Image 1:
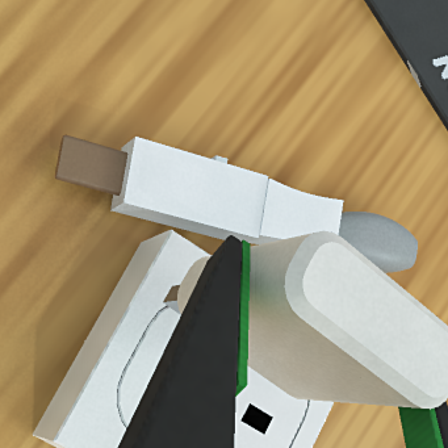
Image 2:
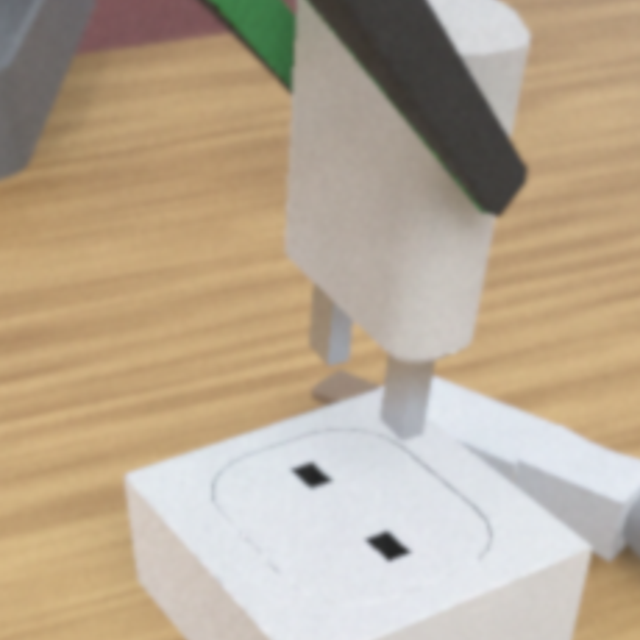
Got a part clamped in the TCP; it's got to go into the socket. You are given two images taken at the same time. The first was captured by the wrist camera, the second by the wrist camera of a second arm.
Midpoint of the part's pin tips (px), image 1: (218, 331)
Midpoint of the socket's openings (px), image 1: (218, 395)
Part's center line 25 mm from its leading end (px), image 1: (281, 328)
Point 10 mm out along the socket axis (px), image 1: (236, 396)
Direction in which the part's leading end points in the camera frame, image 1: [-0.50, 0.02, 0.86]
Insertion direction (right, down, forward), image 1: [-0.43, 0.03, 0.90]
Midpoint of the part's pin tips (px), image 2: (363, 391)
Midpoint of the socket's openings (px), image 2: (348, 509)
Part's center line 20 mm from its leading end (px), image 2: (377, 269)
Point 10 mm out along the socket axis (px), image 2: (350, 454)
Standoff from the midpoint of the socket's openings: 12 mm
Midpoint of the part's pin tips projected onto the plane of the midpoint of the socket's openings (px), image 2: (360, 457)
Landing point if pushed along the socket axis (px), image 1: (198, 334)
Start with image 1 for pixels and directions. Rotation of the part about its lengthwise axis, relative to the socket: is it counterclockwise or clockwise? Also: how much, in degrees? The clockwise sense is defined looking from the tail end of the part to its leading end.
2° clockwise
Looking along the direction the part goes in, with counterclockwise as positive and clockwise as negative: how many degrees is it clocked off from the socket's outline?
-2°
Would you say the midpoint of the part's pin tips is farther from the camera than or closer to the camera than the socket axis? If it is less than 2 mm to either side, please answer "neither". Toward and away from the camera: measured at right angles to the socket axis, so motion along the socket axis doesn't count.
Closer
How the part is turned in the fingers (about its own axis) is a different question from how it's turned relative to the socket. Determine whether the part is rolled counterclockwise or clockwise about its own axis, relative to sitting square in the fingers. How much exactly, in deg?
2° clockwise
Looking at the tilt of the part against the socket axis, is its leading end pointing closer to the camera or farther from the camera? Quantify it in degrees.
5° closer
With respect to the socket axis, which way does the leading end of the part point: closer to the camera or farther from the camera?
Closer
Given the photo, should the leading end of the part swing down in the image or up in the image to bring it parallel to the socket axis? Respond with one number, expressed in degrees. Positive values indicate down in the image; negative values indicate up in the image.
1
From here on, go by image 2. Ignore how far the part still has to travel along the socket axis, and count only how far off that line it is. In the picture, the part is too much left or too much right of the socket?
Too much right
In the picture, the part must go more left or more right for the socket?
More left
